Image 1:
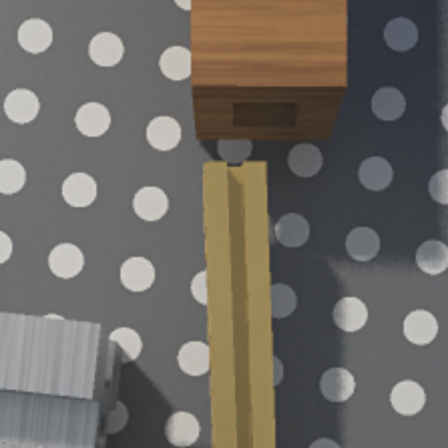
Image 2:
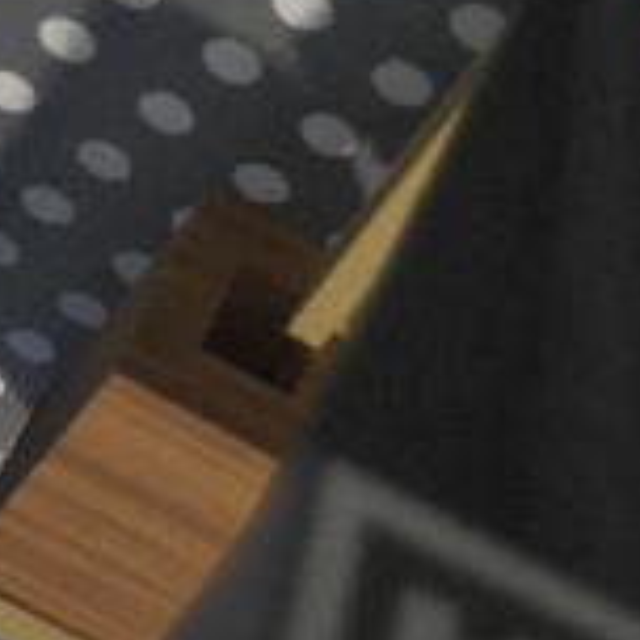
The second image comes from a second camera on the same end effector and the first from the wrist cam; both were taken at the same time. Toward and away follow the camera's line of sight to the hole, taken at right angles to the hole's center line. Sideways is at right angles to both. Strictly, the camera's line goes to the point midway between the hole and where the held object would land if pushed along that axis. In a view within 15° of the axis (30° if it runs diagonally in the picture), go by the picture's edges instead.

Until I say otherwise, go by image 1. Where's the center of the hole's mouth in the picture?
[265, 115]

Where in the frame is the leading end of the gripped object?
[233, 169]

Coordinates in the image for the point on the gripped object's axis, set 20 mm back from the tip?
[237, 290]

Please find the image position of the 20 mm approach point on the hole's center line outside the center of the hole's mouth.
[265, 234]

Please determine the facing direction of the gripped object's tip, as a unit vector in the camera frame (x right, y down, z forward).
[-0.04, -1.00, -0.04]

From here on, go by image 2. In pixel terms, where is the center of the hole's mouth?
[266, 329]

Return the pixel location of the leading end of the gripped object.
[347, 316]

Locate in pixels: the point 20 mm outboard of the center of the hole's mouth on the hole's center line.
[347, 239]

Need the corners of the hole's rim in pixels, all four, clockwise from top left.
[241, 262], [329, 311], [292, 398], [200, 347]

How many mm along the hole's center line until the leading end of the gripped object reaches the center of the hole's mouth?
9.3 mm

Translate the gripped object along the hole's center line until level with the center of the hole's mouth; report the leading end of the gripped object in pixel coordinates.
[310, 356]

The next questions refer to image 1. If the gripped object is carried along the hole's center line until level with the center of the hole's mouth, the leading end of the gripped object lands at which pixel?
[233, 114]

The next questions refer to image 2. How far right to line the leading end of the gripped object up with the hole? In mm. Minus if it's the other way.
-5.2

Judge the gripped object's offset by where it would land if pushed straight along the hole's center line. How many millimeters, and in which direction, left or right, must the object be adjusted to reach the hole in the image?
5.2 mm, left

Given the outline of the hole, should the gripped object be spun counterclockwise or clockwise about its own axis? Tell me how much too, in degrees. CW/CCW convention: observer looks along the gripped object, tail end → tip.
counterclockwise, 2.7 degrees

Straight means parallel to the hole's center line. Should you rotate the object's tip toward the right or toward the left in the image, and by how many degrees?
Toward the left, 3.0°

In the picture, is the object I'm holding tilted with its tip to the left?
No

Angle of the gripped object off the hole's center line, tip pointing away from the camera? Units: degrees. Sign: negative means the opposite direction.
-2.5

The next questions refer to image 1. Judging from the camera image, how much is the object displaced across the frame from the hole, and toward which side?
5.4 mm toward the left

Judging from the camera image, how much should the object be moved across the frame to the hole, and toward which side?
5.4 mm toward the right

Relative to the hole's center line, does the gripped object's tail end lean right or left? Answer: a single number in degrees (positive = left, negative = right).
-2.0

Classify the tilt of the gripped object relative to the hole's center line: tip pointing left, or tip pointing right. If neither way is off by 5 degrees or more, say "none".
none

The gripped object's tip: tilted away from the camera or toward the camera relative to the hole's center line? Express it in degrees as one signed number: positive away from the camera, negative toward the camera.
-3.3

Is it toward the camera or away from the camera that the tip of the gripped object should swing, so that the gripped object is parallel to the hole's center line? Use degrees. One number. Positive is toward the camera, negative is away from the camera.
-3.3
